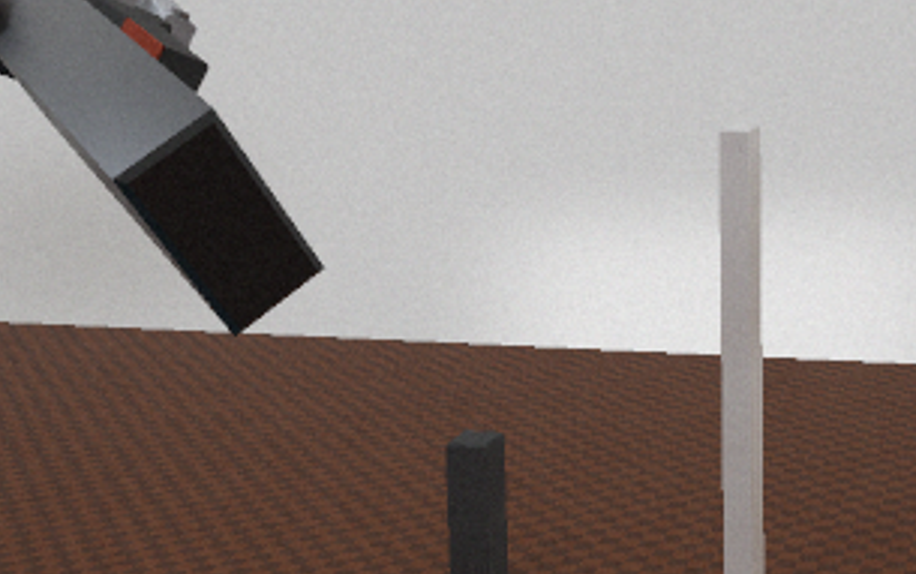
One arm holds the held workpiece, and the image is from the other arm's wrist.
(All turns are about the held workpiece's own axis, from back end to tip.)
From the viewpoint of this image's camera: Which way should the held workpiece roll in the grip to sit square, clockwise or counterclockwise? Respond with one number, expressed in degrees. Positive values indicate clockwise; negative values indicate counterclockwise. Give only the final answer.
-31.2
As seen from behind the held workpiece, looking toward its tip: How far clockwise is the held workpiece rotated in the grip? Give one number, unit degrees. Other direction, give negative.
-31.2
